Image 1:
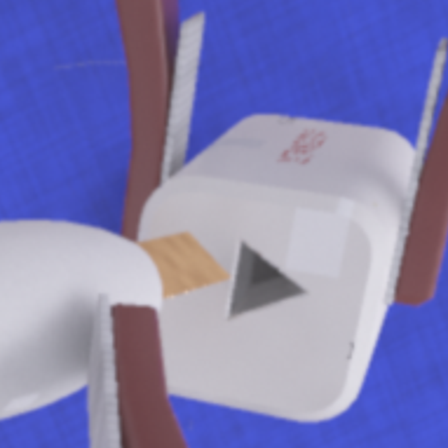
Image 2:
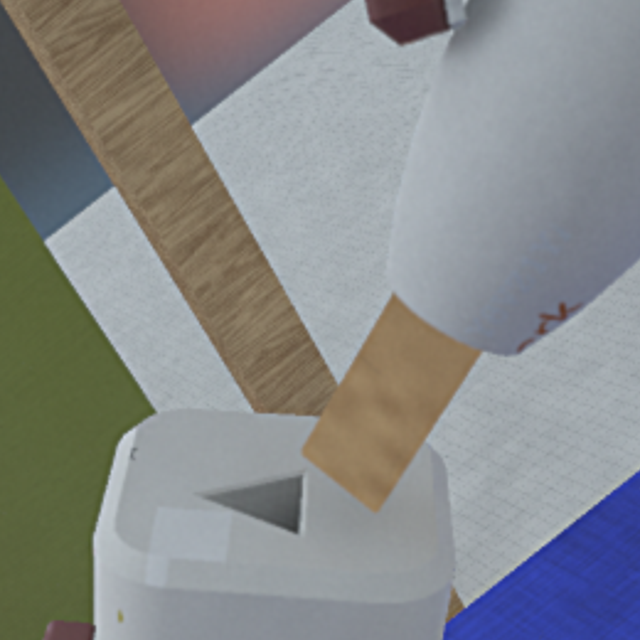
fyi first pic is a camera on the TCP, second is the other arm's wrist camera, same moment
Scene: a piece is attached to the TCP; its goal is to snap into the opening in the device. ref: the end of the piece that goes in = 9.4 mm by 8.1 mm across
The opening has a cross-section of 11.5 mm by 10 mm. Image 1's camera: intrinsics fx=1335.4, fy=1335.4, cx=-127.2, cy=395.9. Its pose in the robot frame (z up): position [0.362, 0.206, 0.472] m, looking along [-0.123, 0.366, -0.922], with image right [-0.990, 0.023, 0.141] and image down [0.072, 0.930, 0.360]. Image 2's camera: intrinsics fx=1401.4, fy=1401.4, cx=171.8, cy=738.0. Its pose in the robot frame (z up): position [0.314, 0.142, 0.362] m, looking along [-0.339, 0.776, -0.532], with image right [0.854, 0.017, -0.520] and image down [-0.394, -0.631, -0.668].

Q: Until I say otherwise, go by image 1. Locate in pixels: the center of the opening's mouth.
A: (257, 284)
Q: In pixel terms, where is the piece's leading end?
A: (200, 267)
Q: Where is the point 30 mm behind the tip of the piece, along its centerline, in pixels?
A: (61, 303)
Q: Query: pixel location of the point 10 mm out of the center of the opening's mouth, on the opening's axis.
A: (245, 303)
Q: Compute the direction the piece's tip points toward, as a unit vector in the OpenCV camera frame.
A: [0.74, -0.21, 0.64]
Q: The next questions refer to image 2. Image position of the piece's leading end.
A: (350, 477)
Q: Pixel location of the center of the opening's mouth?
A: (267, 499)
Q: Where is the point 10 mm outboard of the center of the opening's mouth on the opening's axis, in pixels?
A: (274, 404)
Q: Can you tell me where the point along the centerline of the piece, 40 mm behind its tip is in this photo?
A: (608, 62)
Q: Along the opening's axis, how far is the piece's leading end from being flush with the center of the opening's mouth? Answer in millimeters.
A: 4 mm
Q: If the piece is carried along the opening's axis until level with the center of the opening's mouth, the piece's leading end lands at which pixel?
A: (345, 515)
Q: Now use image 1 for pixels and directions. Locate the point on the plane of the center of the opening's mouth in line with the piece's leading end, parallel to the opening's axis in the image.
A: (206, 260)
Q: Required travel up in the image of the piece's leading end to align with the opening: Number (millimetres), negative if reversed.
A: -3
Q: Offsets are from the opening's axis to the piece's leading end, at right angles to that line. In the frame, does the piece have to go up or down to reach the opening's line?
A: It has to go down in the frame.
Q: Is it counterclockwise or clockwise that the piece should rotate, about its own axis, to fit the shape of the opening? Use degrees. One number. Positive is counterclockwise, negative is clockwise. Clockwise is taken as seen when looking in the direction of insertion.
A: 0
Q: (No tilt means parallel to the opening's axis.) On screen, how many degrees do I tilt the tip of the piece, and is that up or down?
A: 2°, up
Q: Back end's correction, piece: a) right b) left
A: a
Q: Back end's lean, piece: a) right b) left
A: b
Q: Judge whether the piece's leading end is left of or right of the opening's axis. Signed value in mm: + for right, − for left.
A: -7
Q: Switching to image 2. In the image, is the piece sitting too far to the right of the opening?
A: Yes
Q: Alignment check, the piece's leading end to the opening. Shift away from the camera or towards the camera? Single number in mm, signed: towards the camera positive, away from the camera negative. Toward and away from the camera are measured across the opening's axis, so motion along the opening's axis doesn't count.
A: -2
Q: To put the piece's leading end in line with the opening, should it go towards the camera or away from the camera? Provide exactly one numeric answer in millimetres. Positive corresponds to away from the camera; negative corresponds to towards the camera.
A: +2
